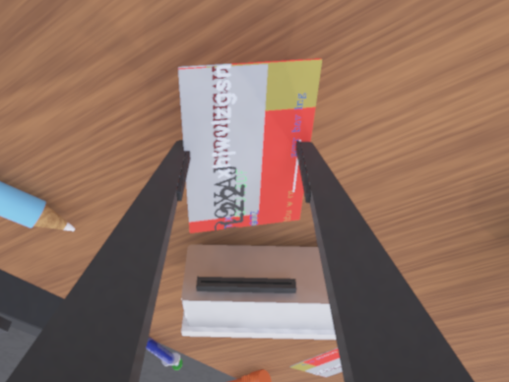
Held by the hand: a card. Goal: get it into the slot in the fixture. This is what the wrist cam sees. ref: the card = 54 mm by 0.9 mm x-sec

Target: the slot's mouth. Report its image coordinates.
[246, 282]
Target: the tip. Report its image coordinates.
[245, 225]
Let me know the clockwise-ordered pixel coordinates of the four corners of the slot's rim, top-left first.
[202, 280], [290, 282], [290, 284], [202, 282]
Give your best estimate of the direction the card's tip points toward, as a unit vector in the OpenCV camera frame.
[-0.02, 0.83, 0.56]
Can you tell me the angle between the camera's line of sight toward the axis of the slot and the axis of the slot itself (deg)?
26°
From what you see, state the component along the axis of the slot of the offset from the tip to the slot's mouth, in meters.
0.066 m
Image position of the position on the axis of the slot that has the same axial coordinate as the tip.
[247, 219]
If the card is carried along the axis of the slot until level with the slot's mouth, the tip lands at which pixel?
[244, 288]
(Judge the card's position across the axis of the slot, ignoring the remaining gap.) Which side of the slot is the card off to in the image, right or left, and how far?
Left, 1 mm
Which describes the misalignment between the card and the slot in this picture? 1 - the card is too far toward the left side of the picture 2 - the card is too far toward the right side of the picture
1
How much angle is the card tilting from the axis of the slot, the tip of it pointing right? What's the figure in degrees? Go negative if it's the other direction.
-1
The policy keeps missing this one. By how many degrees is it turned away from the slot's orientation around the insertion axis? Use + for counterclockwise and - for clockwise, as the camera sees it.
11°
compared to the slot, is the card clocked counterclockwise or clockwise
counterclockwise
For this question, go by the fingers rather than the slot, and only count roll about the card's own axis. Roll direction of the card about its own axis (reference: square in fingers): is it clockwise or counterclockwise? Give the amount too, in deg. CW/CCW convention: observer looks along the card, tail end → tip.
counterclockwise, 11°
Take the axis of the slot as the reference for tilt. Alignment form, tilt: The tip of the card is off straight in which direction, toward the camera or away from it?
The tip is off straight by 10° toward the camera.
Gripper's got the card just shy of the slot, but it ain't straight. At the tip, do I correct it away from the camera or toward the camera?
Away
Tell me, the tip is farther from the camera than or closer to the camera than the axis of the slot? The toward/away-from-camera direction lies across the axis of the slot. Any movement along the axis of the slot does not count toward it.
closer
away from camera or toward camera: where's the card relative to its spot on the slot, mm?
toward camera, 3 mm
